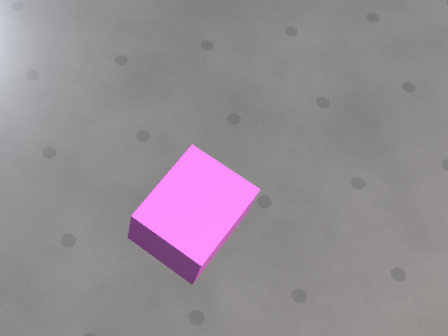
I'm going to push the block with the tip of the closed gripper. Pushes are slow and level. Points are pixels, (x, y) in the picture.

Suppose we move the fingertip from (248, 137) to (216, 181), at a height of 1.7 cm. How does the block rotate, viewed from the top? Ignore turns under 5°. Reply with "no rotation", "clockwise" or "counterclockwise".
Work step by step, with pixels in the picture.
In the picture, it goes mostly down.
The center of mass is at (192, 214). Projected to the push's height, it's at (193, 209).
The push's line passes through the center of mass.
Pushing down, through the center of mass, slides it with almost no turn.
Answer: no rotation
